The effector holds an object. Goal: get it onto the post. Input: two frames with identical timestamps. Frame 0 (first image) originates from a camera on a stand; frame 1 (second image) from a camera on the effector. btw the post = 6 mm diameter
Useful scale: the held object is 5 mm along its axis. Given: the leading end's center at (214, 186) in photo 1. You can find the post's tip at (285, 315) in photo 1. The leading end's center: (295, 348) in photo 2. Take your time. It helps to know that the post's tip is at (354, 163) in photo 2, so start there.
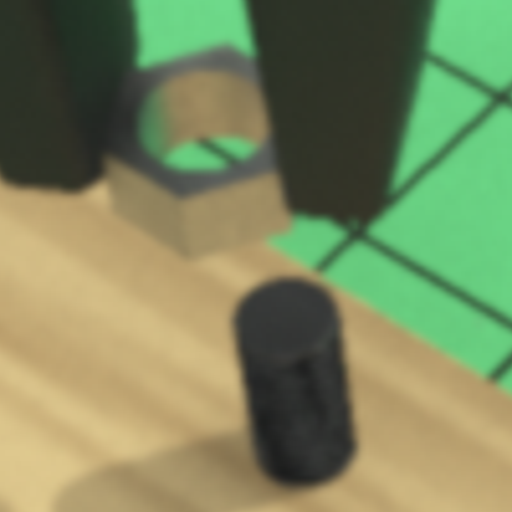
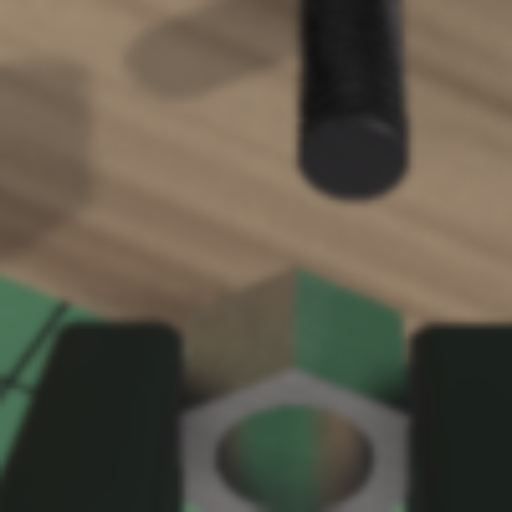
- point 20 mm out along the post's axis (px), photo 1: (248, 61)
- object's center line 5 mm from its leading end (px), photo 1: (204, 121)
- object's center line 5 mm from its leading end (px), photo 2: (294, 457)
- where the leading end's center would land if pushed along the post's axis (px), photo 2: (298, 162)
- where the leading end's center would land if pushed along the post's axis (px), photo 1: (233, 309)
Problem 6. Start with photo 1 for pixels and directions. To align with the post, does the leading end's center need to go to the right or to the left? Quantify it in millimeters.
2.7 mm right
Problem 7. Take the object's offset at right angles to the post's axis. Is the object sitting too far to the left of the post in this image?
Yes
